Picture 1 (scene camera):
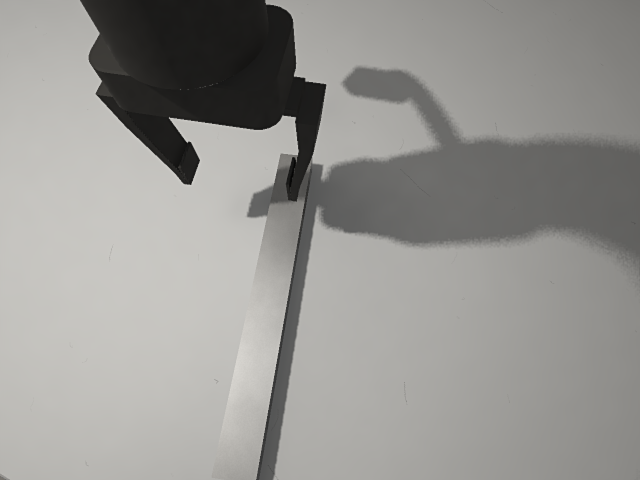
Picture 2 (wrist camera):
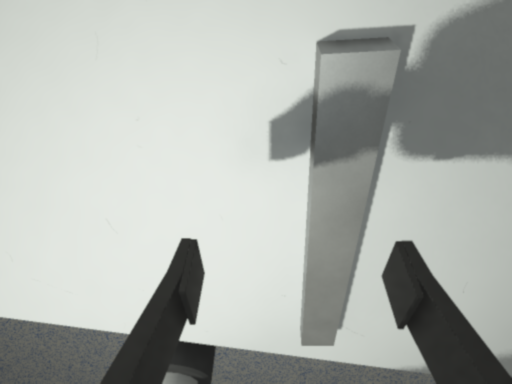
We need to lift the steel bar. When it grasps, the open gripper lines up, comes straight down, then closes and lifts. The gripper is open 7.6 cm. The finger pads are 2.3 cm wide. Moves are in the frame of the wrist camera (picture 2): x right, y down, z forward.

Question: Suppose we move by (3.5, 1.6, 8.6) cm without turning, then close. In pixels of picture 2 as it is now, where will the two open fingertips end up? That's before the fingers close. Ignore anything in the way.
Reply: (274, 253) and (386, 254)

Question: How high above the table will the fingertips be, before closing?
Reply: 1.2 cm

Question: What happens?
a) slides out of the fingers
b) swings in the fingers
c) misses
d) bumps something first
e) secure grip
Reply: e

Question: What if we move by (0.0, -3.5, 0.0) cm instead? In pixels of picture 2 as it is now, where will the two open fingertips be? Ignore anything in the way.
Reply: (201, 173) and (387, 173)

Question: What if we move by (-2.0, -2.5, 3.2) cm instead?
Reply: (173, 195) and (321, 195)

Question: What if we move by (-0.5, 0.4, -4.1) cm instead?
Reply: (158, 300) and (431, 305)

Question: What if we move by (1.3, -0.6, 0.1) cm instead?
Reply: (234, 242) and (419, 244)

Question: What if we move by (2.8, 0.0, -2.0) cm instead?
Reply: (272, 268) and (494, 271)

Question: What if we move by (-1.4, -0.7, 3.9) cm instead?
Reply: (189, 228) and (331, 229)

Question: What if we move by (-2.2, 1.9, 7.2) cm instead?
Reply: (186, 263) and (304, 264)

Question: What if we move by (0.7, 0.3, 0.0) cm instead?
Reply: (219, 264) and (405, 267)
